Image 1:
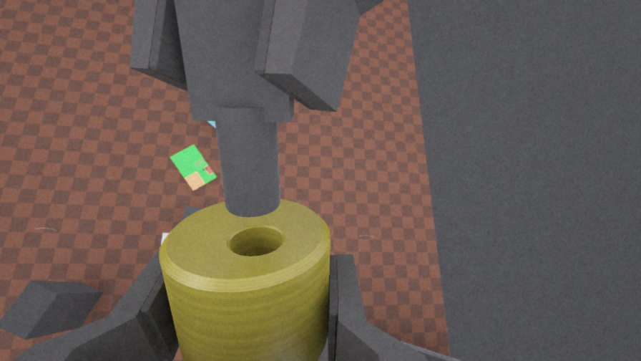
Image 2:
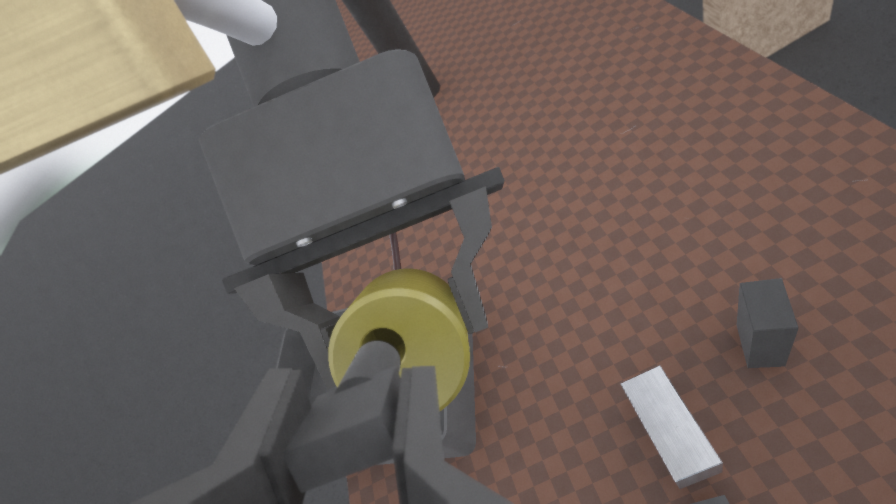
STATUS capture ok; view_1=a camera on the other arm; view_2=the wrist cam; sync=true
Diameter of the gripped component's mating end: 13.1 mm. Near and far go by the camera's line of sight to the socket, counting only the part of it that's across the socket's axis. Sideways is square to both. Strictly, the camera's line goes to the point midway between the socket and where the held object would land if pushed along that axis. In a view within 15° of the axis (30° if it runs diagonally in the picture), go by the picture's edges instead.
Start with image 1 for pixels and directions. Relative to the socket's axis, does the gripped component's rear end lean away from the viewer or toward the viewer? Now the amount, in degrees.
0°

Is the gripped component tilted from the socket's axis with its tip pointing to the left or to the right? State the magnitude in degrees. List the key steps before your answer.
Tip at [253, 204]
30 mm back along its center line: [242, 74]
If it were straight, that would be at [242, 74]
The difference has a component of 0.0 px to the left
At about 5.0 px/mm, that's 0.0 / 5.0 = 0.0 mm
Its rear end leans asin(0.0 / 30) = 0° that way
Answer: 0°
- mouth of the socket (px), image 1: [256, 239]
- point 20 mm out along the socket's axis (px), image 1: [250, 164]
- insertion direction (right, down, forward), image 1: [-0.01, 0.92, 0.39]
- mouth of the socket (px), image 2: [383, 349]
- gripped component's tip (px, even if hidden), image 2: [378, 362]
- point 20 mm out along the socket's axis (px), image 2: [371, 377]
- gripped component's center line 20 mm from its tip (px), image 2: [364, 395]
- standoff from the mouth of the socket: 9.7 mm
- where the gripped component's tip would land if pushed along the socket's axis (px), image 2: [383, 349]
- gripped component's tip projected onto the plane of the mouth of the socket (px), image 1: [256, 239]
